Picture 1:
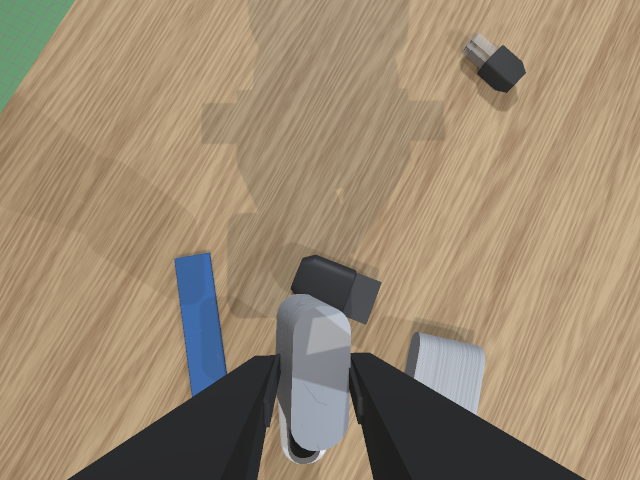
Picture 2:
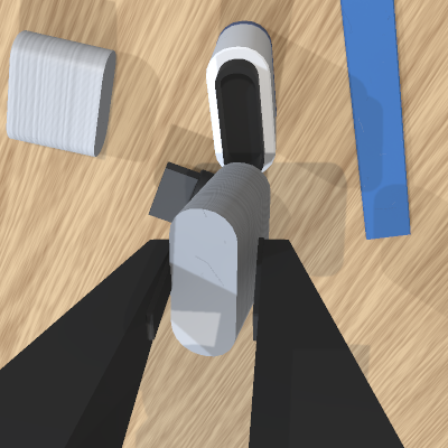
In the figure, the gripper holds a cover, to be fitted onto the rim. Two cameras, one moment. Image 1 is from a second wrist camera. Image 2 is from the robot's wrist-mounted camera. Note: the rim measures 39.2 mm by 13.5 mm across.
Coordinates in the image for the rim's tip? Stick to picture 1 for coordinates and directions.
x=301, y=414
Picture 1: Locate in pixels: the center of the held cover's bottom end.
x=298, y=350
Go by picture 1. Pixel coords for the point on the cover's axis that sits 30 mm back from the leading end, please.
x=318, y=373
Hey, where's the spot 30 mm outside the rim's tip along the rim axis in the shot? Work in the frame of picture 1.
x=299, y=443
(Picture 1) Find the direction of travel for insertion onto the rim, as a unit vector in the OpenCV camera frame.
[-0.02, 0.12, 0.99]
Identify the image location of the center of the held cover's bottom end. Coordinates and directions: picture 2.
x=241, y=227
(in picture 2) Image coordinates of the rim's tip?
x=240, y=124
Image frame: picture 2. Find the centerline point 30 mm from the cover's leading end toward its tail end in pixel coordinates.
x=208, y=277
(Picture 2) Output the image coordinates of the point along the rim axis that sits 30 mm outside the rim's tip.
x=233, y=166
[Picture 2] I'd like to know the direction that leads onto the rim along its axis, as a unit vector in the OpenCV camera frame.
[0.03, -0.40, 0.92]
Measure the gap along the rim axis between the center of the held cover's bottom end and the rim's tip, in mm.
15.1 mm
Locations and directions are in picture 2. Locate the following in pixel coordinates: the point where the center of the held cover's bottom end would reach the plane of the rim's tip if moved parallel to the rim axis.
x=243, y=203
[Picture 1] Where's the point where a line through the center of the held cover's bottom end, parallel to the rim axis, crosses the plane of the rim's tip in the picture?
x=300, y=344
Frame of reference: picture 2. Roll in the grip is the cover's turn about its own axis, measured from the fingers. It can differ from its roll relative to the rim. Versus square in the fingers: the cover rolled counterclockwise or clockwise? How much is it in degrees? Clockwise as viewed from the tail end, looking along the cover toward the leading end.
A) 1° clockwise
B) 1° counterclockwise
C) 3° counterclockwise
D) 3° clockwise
D
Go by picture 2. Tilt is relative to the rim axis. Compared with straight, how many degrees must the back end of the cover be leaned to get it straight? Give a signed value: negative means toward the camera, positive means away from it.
+4°
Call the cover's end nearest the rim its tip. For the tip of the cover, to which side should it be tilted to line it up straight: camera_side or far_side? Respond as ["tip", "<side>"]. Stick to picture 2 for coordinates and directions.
["tip", "camera_side"]
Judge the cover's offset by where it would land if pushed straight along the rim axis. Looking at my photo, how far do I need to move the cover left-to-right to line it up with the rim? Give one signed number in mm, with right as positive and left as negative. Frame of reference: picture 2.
-4.5 mm
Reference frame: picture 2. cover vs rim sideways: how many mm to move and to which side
4.5 mm, left
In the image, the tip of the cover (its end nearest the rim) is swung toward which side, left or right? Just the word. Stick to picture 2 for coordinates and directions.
right
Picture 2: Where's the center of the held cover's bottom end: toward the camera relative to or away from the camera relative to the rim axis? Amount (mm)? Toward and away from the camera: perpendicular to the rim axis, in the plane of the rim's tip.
away, 28.8 mm
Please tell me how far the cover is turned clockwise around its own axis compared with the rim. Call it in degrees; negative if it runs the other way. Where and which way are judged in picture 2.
5
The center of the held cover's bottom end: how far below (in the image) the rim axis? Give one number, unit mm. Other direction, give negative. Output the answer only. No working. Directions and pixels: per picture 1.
-29.1
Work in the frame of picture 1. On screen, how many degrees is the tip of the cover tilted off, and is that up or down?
5°, up
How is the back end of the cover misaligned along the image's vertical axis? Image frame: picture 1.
Tilted down
